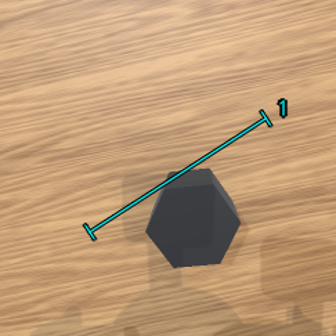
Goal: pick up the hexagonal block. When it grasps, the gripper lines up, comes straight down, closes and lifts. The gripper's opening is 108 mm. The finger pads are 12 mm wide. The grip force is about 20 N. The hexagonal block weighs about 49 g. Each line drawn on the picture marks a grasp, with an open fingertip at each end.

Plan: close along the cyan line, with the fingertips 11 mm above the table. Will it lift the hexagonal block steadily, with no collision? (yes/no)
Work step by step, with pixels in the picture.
Open fingertips: (89, 232) and (265, 118)
Way in: clear.
The fingers overlap it by 33 mm from their tips.
They meet a corner or a slope.
That's too steep for friction to hold.
Answer: no
